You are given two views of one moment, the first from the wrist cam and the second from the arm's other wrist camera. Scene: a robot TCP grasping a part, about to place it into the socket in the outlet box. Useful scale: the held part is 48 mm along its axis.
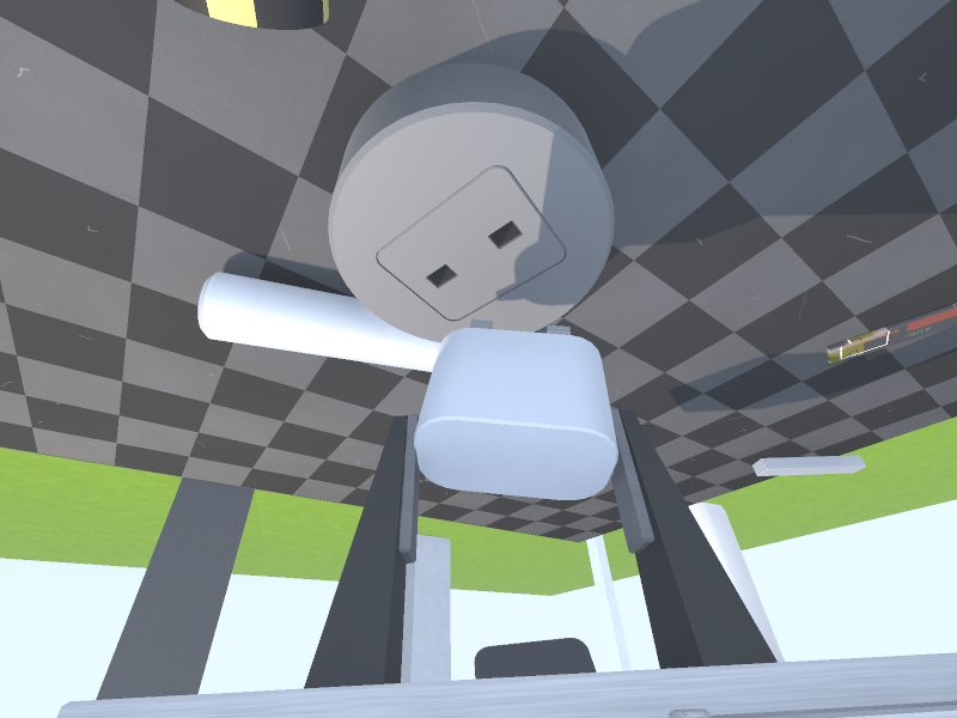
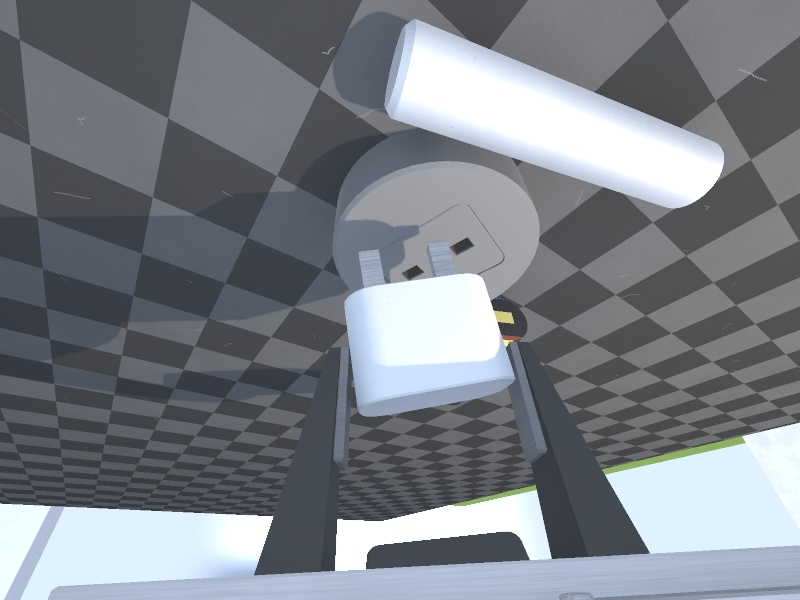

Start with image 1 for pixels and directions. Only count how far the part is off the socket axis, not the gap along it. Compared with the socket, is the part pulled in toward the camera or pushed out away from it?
Pushed out

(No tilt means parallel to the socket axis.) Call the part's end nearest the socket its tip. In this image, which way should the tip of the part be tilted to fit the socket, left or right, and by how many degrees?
Left, 7 degrees

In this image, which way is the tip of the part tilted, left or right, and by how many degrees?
Right, 7 degrees

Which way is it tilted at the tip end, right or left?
right

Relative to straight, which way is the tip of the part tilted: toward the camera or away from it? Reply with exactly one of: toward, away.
away

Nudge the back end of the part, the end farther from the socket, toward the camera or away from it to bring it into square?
Away from it

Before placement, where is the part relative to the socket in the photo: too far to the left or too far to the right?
It's too far to the right.

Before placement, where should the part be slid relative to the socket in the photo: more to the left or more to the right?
It should be slid more to the left.

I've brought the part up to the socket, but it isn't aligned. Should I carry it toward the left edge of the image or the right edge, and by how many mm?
The left edge, 11.3 mm

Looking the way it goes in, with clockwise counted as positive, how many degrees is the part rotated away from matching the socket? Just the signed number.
+38

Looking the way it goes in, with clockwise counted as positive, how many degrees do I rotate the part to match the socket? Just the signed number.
-38
